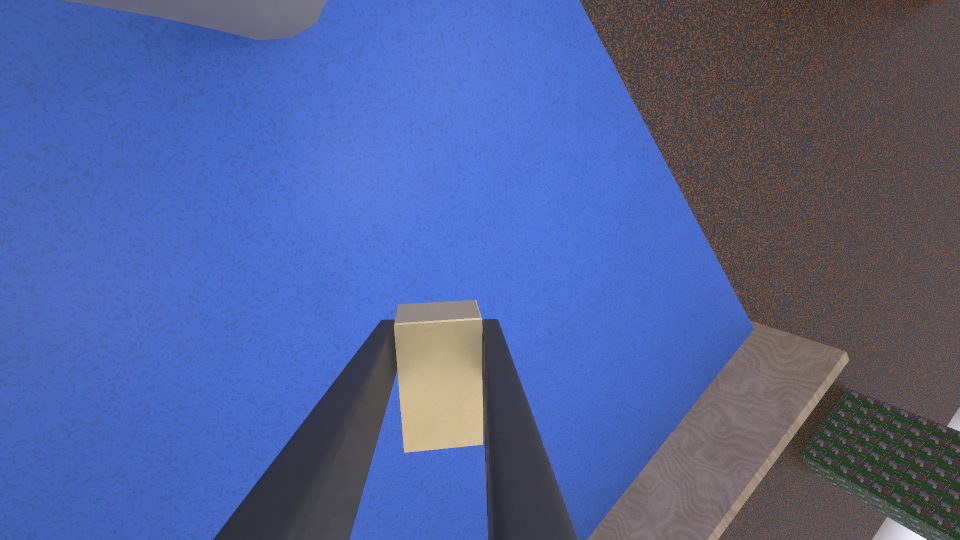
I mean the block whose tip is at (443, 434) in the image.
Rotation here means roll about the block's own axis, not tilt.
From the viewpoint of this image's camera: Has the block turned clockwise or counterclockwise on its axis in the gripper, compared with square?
counterclockwise

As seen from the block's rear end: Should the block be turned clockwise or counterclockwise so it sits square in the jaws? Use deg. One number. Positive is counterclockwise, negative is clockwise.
-6
